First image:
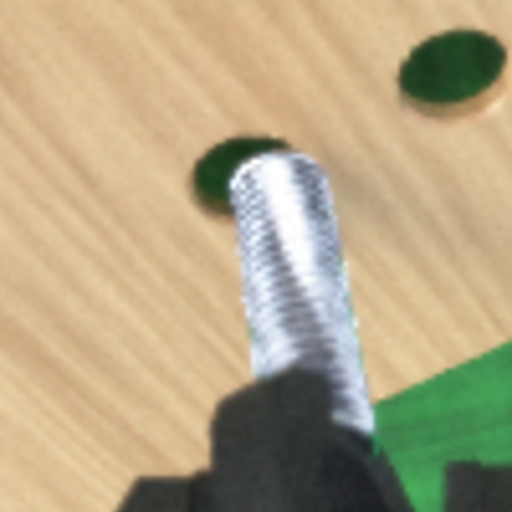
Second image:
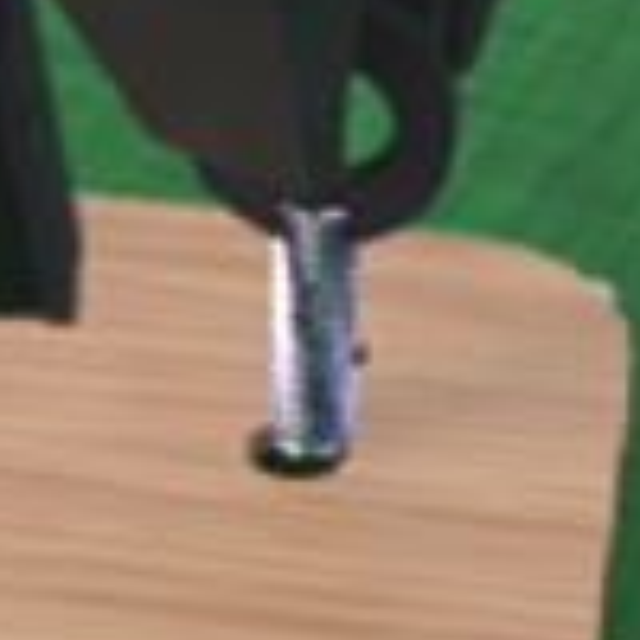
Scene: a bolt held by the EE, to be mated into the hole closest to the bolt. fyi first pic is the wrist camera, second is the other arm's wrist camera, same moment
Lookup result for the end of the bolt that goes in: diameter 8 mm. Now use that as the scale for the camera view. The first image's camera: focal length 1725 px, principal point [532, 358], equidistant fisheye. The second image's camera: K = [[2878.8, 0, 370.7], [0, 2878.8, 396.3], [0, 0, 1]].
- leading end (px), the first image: [279, 185]
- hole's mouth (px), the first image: [249, 181]
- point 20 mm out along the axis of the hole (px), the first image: [278, 368]
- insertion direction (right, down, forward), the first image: [-0.21, -0.74, 0.63]
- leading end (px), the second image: [312, 433]
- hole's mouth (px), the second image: [296, 449]
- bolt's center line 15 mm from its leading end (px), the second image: [315, 305]
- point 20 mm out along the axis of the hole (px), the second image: [302, 276]
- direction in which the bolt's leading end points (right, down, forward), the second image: [-0.04, 0.81, 0.58]
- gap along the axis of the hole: 1 mm
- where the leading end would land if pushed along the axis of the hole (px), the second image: [311, 439]
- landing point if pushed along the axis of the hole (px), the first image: [278, 179]
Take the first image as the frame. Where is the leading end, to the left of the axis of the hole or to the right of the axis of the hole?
right
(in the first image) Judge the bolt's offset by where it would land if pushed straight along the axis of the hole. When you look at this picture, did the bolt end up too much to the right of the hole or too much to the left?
right
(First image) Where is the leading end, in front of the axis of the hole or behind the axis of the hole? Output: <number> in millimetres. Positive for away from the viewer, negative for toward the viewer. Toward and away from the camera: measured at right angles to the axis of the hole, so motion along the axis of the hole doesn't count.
0
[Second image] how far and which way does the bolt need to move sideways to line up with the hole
1 mm left
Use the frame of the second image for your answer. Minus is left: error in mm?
1 mm
